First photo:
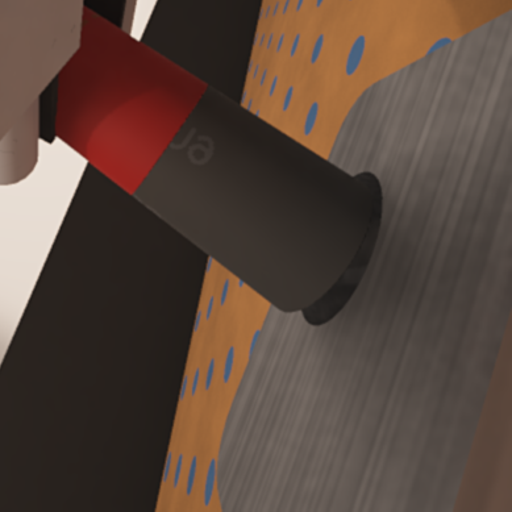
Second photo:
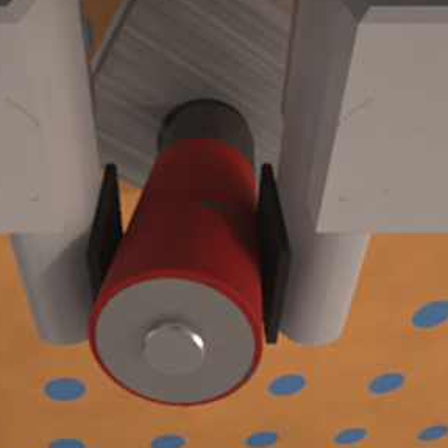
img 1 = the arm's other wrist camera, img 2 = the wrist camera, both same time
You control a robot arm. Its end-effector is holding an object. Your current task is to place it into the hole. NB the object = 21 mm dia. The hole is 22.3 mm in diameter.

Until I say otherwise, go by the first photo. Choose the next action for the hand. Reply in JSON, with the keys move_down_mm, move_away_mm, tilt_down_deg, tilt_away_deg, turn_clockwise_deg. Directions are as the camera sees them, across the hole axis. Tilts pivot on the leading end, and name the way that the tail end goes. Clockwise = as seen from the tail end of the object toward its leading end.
{"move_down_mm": -1.2, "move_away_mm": 0.4, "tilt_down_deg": 9, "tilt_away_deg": 3, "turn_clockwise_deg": 0}
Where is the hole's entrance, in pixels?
[337, 244]
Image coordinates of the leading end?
[321, 246]
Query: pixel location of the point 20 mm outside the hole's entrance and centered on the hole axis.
[196, 172]
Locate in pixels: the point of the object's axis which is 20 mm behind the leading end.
[193, 156]
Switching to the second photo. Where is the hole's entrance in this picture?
[203, 143]
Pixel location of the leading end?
[208, 148]
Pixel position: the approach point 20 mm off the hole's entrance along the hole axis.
[206, 188]
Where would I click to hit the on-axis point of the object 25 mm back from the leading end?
[201, 191]
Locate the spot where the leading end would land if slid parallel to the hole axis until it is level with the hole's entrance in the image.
[208, 145]
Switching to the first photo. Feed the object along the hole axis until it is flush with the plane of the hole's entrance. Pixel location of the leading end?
[334, 253]
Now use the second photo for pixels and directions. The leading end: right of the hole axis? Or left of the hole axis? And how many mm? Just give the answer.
1 mm right
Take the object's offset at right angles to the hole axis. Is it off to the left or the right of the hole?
right
